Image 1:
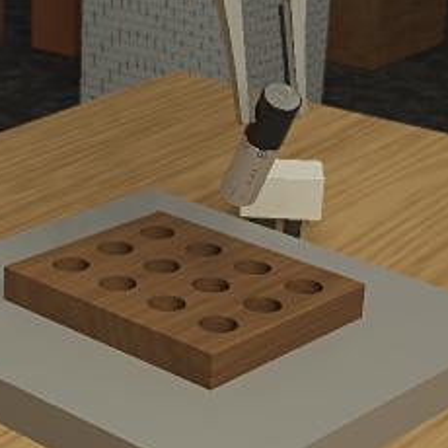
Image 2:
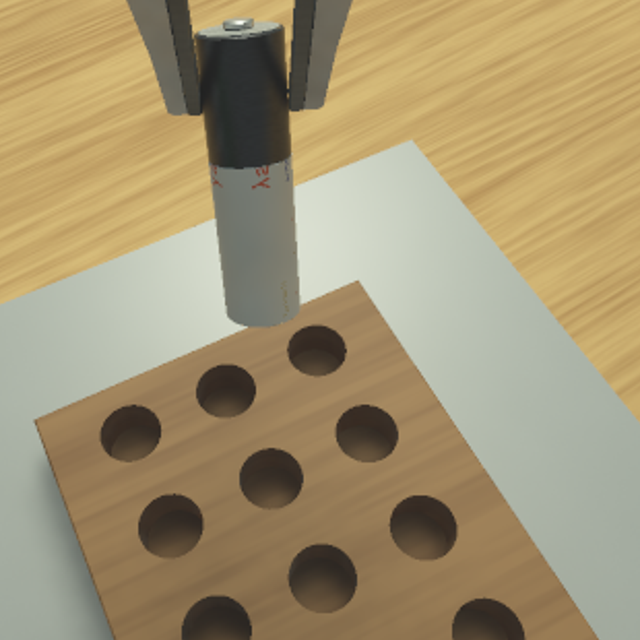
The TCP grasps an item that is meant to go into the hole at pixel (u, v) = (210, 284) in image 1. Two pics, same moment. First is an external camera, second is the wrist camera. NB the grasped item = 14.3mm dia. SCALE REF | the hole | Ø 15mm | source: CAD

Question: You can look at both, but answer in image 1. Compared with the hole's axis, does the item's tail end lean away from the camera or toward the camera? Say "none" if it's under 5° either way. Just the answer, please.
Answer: Toward

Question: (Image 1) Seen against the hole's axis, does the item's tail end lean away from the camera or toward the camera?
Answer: Toward

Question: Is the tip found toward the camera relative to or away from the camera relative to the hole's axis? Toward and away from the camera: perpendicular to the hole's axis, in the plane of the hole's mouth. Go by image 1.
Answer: Toward

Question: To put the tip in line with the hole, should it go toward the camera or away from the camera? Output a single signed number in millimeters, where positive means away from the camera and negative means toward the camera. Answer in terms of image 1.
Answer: 16.2

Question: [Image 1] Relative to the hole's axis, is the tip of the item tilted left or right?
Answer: Left

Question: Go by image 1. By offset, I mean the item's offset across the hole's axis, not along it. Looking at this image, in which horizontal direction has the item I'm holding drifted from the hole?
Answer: To the right.

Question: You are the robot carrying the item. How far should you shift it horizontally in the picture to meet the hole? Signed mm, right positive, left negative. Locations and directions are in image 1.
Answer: -8.1 mm
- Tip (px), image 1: [238, 192]
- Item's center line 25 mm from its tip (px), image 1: [259, 145]
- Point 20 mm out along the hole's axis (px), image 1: [213, 236]
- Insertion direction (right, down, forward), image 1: [-0.02, 0.91, 0.41]
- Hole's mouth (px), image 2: [271, 478]
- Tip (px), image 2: [263, 310]
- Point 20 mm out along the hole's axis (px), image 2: [269, 446]
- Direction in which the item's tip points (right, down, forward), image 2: [0.09, 0.84, 0.53]
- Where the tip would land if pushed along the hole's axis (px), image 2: [268, 407]
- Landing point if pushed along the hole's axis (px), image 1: [231, 303]
